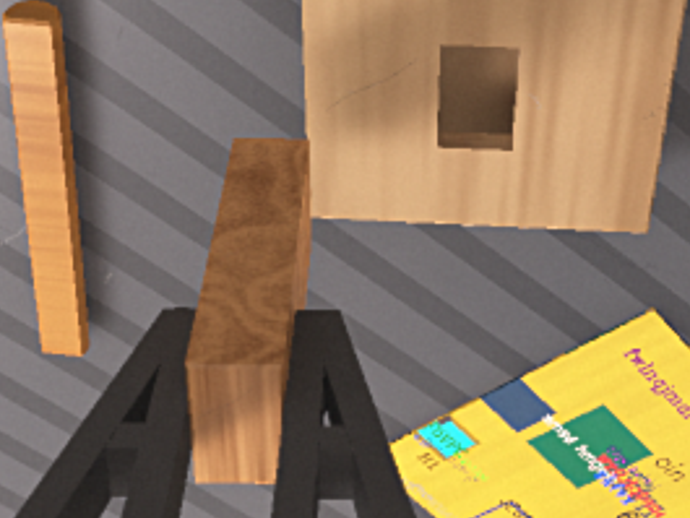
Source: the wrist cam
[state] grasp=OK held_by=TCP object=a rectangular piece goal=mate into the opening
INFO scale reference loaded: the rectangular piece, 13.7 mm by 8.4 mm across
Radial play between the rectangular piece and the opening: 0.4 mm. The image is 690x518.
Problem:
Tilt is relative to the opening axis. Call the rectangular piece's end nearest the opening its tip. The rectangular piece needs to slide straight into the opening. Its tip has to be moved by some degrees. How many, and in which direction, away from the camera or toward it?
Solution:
7 degrees, toward the camera.
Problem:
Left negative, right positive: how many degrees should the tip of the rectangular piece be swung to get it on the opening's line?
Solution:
3°
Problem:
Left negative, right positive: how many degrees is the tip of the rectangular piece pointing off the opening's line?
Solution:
-3°
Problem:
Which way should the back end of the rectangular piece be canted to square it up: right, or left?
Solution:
It should be canted left.
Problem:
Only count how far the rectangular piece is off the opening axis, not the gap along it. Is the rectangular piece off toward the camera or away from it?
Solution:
away
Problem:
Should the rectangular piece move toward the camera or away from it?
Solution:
toward
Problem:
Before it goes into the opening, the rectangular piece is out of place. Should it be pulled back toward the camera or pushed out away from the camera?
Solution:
Pulled back
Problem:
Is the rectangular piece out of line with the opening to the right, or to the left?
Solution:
left
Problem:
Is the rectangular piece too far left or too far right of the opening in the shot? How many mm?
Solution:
Left, 22.1 mm
